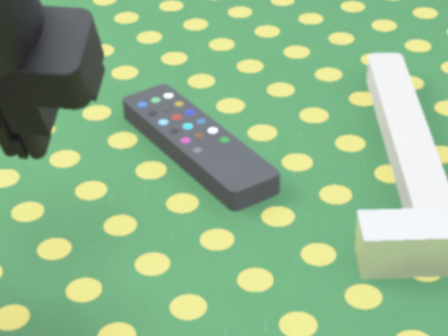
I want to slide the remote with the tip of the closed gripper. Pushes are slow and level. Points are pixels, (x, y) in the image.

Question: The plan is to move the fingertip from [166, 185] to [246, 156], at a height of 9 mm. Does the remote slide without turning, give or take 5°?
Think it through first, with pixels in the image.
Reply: In the image, it goes mostly right.
The center of mass is at [196, 142].
The push's line passes below the center of mass.
Pushing right, below the center of mass, turns it counterclockwise.
Answer: No.
